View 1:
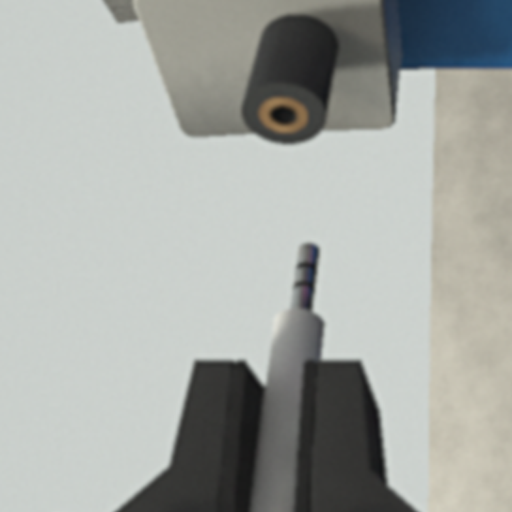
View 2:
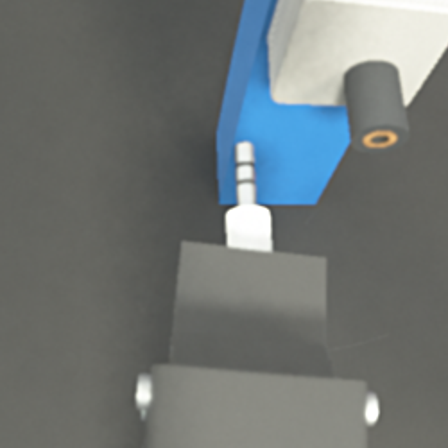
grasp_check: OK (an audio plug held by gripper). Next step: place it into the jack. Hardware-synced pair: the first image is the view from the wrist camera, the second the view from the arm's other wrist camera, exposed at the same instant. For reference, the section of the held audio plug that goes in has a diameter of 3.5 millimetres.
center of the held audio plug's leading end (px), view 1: [309, 246]
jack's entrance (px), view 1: [283, 115]
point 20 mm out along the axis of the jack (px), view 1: [260, 232]
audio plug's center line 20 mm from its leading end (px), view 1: [295, 357]
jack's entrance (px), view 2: [379, 139]
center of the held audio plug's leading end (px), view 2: [243, 144]
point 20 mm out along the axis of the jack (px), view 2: [393, 234]
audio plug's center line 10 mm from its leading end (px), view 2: [246, 194]
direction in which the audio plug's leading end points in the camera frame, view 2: [-0.13, -0.94, 0.30]
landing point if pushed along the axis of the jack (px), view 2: [243, 134]
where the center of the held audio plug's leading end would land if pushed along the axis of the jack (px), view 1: [311, 235]
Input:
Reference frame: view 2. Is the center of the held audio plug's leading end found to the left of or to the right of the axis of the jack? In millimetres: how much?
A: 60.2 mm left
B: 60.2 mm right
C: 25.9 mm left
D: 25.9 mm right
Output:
C
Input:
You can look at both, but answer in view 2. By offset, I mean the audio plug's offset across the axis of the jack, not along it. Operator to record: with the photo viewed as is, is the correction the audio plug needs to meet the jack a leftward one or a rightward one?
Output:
Rightward
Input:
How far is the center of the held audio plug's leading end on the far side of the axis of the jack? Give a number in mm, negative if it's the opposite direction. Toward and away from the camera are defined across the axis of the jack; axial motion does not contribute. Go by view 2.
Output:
-7.5
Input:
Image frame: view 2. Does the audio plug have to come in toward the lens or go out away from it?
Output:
out
